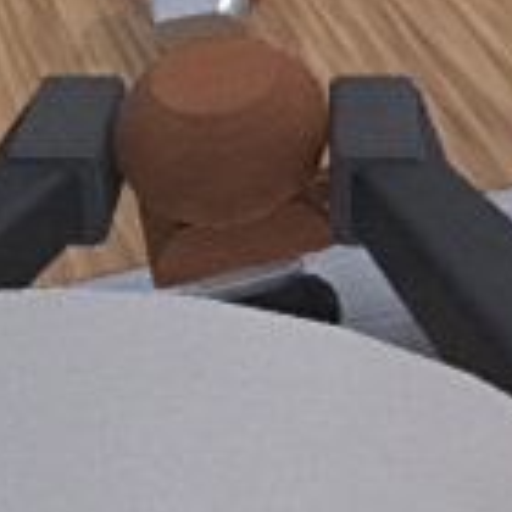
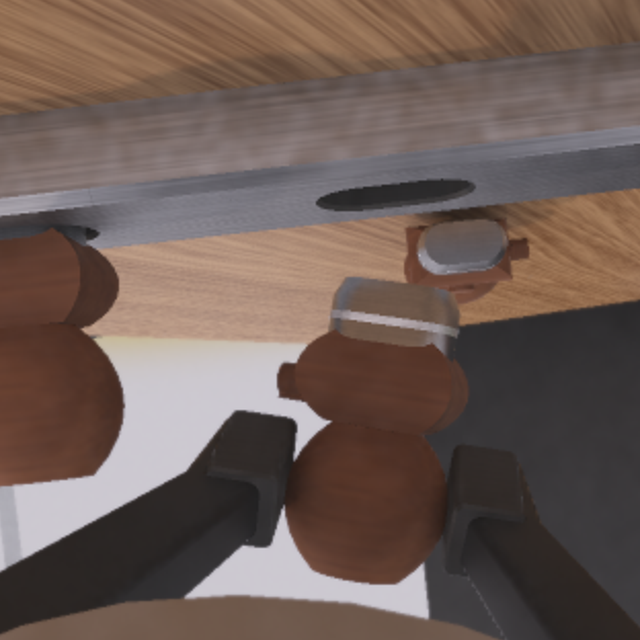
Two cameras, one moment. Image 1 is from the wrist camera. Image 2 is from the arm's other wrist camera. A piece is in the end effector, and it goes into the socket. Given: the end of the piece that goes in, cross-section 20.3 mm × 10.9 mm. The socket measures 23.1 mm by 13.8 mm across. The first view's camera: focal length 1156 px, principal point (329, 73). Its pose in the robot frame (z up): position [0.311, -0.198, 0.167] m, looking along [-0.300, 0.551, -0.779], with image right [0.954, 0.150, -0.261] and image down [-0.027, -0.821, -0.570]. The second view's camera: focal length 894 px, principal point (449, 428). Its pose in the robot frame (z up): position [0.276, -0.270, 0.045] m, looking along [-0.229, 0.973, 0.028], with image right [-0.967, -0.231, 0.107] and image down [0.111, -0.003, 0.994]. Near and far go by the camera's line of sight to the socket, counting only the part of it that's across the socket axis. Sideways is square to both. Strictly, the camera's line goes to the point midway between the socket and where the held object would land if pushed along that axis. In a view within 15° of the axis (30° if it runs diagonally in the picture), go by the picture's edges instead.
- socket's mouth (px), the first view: (263, 324)
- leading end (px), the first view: (240, 267)
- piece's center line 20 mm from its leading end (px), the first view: (231, 194)
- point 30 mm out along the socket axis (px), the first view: (192, 231)
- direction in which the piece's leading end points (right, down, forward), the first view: [0.00, 0.61, 0.80]
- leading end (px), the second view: (399, 286)
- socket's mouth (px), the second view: (396, 196)
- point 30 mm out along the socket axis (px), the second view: (417, 392)
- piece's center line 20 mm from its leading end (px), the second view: (379, 413)
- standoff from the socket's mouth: 13 mm
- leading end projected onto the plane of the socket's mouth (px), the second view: (390, 201)
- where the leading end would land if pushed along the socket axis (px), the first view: (268, 305)

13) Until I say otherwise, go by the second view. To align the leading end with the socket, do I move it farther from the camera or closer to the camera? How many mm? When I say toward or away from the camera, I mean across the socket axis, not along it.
3 mm closer

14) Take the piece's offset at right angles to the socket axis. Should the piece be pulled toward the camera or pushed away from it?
pulled

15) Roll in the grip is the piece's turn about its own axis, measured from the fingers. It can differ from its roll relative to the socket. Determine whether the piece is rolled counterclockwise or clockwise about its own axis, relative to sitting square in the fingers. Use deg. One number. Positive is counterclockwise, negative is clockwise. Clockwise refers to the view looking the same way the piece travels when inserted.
15

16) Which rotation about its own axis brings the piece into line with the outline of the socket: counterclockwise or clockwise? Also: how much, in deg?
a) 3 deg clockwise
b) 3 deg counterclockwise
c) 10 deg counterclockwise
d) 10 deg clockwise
d

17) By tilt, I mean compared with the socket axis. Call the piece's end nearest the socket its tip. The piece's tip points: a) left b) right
b

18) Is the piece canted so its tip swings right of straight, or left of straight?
Right

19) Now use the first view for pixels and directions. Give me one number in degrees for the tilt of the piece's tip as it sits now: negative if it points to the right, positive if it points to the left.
+13°

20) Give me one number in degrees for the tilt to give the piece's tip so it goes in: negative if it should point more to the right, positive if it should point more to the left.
-13°
